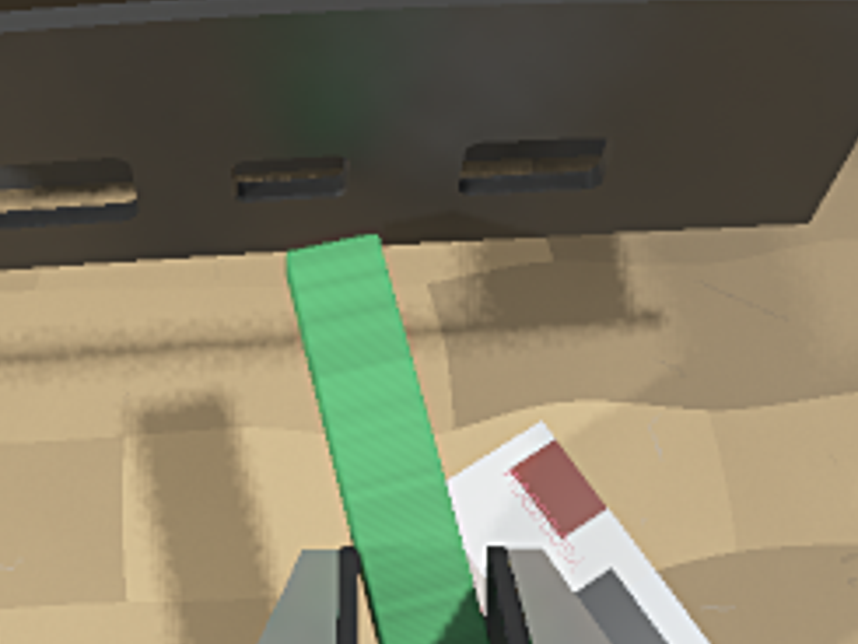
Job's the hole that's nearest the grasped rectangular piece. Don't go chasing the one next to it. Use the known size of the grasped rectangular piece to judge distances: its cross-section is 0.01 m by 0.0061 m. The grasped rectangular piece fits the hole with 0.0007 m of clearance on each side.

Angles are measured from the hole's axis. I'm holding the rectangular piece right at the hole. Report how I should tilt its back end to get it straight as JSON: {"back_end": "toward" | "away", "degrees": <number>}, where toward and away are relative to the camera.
{"back_end": "toward", "degrees": 2}
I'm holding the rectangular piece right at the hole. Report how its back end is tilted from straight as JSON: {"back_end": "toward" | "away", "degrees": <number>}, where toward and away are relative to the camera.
{"back_end": "away", "degrees": 2}
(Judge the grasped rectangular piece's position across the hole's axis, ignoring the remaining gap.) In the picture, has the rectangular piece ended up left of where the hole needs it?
No
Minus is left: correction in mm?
-4 mm
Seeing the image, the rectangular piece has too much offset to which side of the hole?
The right
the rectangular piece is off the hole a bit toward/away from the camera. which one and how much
away, 6 mm
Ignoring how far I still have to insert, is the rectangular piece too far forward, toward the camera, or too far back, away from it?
It's too far back.
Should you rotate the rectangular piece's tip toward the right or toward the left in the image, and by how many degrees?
Toward the right, 8°
